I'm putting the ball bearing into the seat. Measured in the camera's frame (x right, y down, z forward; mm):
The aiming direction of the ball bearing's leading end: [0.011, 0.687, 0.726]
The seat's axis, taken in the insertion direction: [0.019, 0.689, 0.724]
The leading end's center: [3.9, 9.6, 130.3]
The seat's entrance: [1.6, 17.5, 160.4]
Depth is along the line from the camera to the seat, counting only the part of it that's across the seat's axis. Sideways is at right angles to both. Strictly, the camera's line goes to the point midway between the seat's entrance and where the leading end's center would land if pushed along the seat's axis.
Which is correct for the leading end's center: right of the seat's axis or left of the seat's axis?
Right

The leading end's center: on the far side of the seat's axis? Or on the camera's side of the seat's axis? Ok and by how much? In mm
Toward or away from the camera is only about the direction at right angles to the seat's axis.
Camera's side, 15.1 mm

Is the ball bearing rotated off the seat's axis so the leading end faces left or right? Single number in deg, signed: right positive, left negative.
0
